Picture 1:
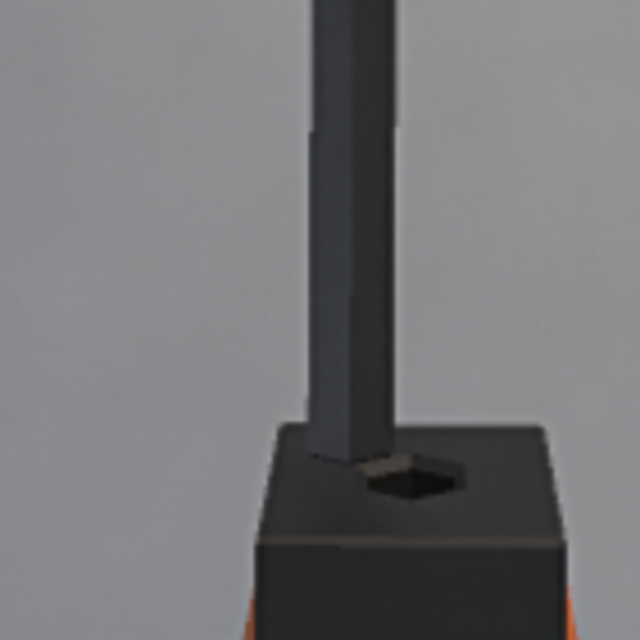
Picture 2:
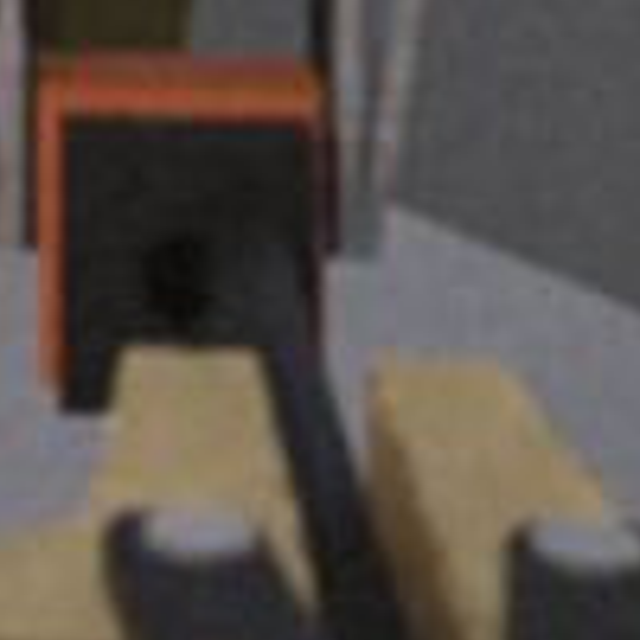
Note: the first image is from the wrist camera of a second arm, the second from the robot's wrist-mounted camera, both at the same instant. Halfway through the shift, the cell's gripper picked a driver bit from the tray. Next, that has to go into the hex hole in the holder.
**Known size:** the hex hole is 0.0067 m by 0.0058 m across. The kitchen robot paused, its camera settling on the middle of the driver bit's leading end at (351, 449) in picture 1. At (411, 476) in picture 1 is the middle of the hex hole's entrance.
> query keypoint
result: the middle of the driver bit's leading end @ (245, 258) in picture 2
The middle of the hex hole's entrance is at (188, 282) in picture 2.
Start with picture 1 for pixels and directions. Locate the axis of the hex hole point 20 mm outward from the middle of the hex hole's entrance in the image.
(413, 168)
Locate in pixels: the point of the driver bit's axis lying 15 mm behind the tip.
(352, 213)
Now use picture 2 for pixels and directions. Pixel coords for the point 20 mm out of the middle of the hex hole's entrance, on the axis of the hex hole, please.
(205, 378)
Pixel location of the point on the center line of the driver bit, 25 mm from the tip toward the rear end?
(276, 381)
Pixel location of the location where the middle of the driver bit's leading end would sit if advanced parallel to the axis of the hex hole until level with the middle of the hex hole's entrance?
(242, 247)
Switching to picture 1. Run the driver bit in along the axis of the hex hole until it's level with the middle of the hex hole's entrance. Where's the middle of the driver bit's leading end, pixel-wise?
(350, 490)
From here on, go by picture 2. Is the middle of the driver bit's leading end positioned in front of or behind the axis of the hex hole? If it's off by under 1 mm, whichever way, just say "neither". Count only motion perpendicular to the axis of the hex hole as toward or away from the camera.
in front
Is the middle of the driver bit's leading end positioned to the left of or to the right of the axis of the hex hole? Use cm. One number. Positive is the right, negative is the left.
+0.44
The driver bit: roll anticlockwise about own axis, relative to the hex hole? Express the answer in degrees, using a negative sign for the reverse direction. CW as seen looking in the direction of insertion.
0
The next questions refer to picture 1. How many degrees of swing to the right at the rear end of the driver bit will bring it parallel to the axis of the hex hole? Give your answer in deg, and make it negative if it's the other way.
0
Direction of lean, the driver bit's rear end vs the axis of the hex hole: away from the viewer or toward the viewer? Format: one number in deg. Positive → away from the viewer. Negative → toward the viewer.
0
